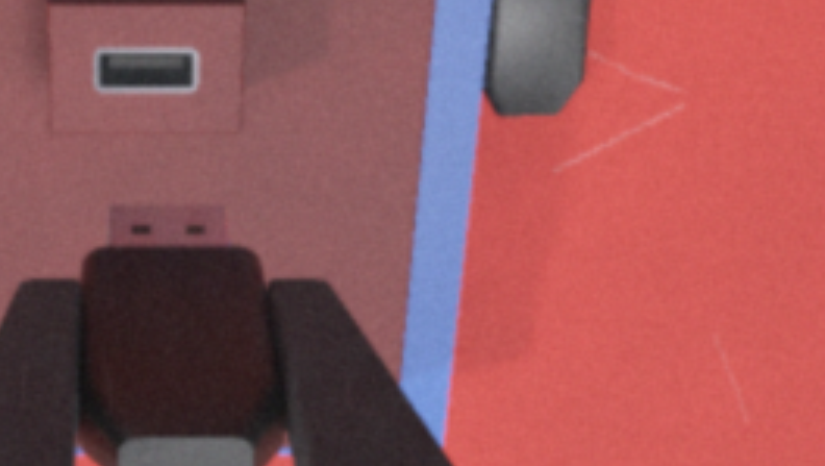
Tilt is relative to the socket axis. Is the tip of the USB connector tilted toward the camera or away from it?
toward

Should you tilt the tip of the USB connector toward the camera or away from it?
away

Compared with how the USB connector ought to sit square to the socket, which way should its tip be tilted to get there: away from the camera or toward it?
Away from the camera

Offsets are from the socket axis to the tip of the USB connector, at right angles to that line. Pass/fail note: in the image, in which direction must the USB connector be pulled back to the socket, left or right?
Left
